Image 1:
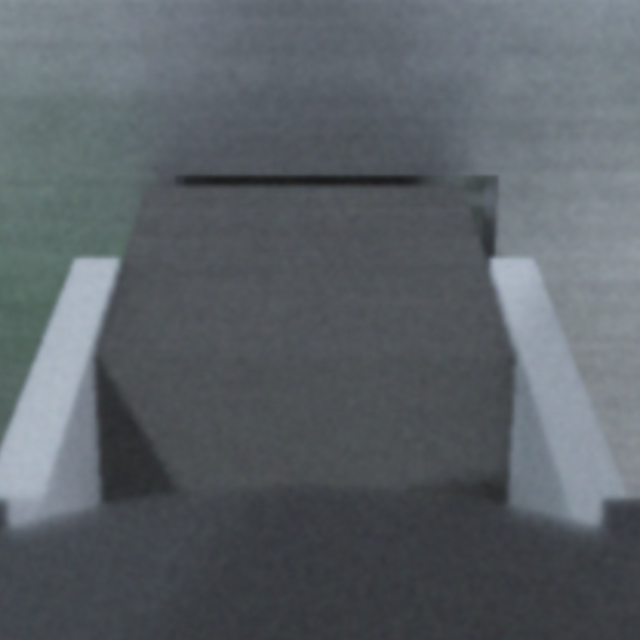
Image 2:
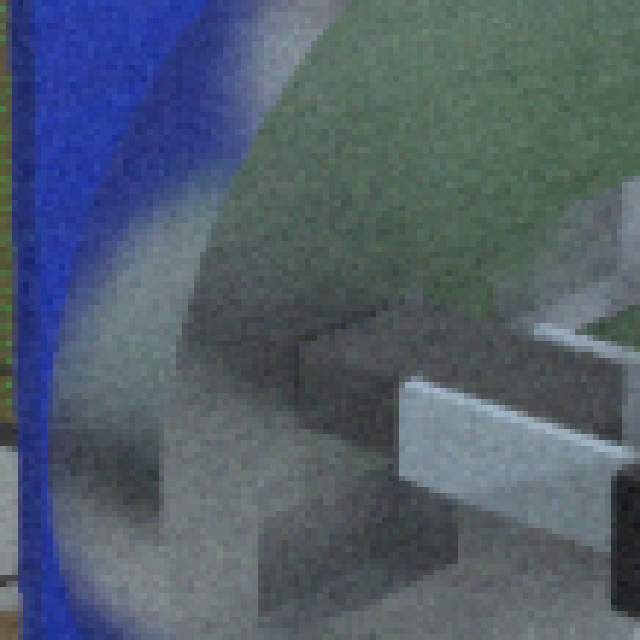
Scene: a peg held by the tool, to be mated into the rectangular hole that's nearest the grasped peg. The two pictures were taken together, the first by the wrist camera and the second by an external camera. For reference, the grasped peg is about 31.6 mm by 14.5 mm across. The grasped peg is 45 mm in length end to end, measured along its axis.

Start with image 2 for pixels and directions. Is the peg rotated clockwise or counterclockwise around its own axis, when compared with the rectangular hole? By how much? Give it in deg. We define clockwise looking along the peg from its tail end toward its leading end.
0°
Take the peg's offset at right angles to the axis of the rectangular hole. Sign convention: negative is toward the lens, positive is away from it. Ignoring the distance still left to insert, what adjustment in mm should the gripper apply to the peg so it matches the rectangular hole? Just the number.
2.8
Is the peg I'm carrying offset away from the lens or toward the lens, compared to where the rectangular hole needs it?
It's offset toward the lens.
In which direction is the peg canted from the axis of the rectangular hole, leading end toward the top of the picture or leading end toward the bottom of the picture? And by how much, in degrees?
0°
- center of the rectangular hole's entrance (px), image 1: [336, 248]
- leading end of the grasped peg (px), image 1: [304, 255]
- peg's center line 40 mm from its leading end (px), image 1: [304, 417]
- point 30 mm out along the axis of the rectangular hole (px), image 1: [343, 359]
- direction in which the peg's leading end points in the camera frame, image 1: [0.00, -0.39, 0.92]
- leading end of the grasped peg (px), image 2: [358, 361]
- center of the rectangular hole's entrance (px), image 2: [363, 352]
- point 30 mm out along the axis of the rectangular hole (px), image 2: [499, 397]
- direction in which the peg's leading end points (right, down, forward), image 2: [-0.70, -0.15, 0.70]
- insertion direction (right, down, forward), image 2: [-0.70, -0.15, 0.70]
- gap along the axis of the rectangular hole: 1.6 mm
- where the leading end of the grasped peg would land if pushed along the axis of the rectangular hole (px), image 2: [351, 359]
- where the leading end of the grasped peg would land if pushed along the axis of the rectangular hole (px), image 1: [304, 250]
